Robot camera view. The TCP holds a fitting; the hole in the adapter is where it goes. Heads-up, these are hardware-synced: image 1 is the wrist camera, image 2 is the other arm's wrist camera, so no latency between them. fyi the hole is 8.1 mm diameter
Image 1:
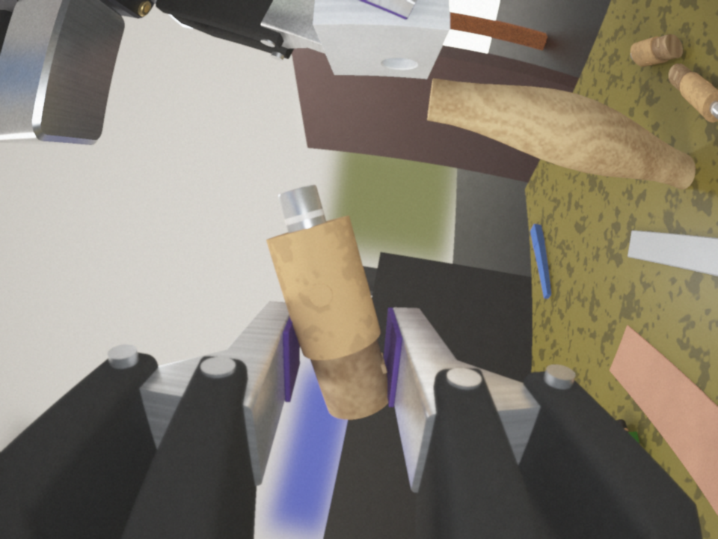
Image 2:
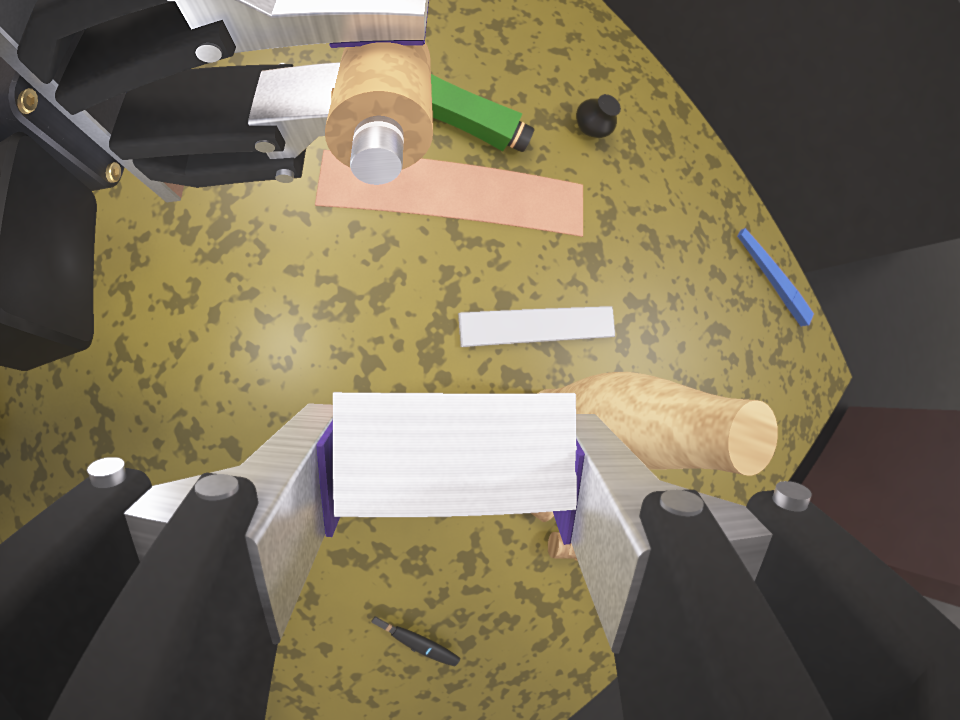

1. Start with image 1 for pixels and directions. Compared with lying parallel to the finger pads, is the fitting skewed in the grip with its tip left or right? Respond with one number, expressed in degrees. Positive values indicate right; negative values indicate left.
-18
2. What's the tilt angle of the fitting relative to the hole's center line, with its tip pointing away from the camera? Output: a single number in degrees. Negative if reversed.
+3
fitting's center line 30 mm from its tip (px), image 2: (385, 62)
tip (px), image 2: (376, 166)
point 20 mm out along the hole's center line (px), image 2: (479, 282)
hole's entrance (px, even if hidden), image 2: (480, 399)
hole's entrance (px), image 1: (399, 64)
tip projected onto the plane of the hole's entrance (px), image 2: (365, 392)
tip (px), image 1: (297, 189)
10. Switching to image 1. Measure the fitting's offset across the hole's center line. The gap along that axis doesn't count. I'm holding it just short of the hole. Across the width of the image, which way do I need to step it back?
To the right.
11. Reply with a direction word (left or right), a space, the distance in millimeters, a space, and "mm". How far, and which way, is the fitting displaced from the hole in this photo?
left 20 mm
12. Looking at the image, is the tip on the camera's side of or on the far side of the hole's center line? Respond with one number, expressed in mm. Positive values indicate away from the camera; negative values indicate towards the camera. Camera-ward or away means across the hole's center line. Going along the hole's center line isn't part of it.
-16
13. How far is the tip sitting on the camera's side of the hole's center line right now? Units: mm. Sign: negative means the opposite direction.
+16
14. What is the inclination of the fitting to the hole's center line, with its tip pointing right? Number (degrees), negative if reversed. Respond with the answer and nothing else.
-17
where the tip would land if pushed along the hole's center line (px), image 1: (305, 34)
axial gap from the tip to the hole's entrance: 31 mm
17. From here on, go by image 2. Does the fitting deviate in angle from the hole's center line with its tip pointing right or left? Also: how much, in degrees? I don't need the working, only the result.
right, 3 degrees
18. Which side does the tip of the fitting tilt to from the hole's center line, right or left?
right
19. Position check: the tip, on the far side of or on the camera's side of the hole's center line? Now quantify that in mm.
camera's side, 20 mm
